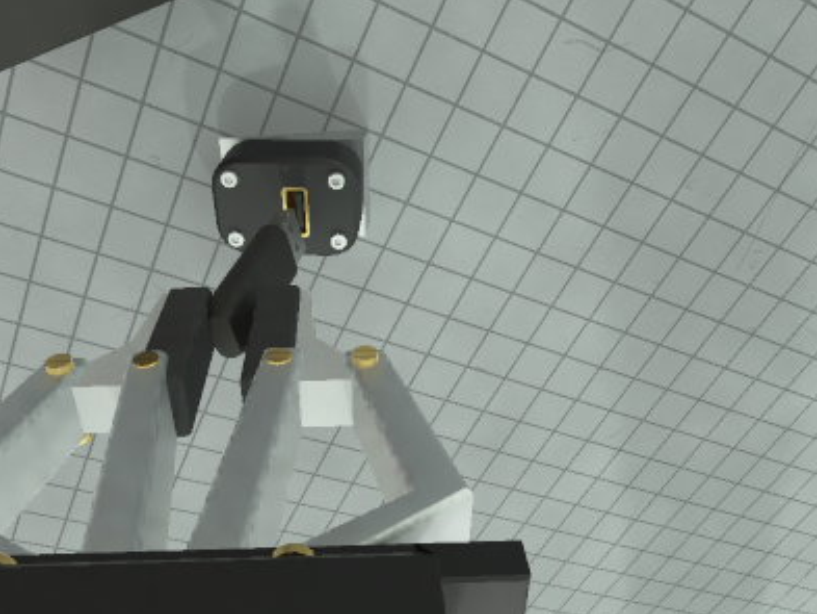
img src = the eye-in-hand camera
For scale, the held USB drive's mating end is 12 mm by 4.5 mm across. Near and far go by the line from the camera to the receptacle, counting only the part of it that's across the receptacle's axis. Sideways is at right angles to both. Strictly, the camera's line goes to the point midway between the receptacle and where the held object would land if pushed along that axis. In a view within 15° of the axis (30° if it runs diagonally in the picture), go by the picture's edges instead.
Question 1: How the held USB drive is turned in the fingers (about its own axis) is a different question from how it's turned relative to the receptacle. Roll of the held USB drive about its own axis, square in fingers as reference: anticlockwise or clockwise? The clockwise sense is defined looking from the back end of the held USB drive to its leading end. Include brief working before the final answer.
Across its leading end, its midline runs from [285, 208] to [298, 250]
Square in the fingers, that would run from [290, 208] to [293, 250]
So it's rolled about 13° anticlockwise
Answer: anticlockwise
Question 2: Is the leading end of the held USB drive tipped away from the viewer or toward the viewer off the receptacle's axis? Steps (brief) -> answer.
Leading end at [292, 229]
30 mm back along its center line: [254, 289]
If it were straight, that would be at [270, 288]
The difference has a component of 7.4 px away from the viewer
At about 3.76 px/mm, that's 7.4 / 3.76 = 2.0 mm
Its back end leans asin(2.0 / 30) = 4° that way, so its leading end points toward the viewer
Answer: toward
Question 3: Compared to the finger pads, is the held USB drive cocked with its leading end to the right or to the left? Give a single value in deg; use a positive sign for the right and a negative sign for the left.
13
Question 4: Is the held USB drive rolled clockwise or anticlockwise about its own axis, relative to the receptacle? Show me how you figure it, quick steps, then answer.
Across its leading end, its midline runs from [285, 208] to [298, 250]
Matched to the receptacle, that would run from [290, 208] to [293, 250]
So it's rolled about 13° anticlockwise
Answer: anticlockwise
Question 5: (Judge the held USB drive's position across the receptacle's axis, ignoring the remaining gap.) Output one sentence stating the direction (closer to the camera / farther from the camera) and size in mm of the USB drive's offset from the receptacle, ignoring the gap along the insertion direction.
The USB drive is 1.8 mm farther from the camera.
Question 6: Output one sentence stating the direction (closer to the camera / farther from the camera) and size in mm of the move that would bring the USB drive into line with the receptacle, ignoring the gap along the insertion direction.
Move it 1.8 mm closer to the camera.
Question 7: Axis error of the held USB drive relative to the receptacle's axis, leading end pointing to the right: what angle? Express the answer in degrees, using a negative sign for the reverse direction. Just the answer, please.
6
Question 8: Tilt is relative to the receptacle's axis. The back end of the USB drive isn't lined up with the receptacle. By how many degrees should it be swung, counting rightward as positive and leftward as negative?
+6°
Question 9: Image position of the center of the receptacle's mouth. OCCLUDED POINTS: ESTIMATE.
[296, 212]
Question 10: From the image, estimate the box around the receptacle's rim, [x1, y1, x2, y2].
[285, 190, 306, 233]
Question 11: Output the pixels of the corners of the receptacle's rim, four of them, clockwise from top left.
[285, 190], [303, 190], [306, 233], [288, 233]
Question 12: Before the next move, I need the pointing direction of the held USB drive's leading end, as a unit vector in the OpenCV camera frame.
[0.21, -0.54, 0.82]
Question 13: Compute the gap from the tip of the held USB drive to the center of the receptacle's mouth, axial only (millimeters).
6.4 mm
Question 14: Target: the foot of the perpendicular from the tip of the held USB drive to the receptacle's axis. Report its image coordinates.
[292, 222]
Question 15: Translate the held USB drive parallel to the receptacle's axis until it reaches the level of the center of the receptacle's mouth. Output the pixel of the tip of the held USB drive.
[296, 219]
